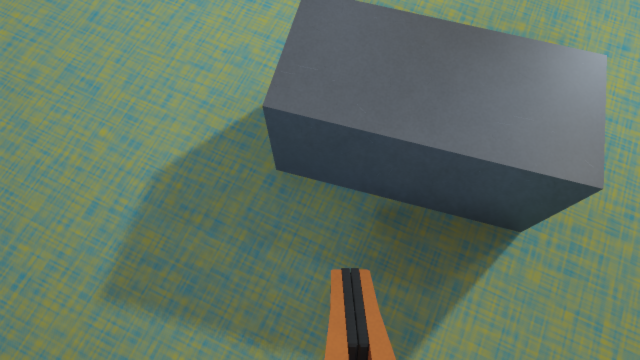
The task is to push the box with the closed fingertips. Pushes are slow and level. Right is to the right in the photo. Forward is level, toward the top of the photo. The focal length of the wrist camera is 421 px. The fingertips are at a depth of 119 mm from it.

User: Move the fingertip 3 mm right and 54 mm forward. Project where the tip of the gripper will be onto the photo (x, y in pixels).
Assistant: [355, 112]

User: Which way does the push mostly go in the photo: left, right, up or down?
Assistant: up

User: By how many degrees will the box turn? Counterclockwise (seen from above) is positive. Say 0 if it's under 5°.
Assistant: -16

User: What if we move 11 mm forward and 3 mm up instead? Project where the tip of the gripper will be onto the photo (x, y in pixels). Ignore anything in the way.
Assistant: [349, 239]
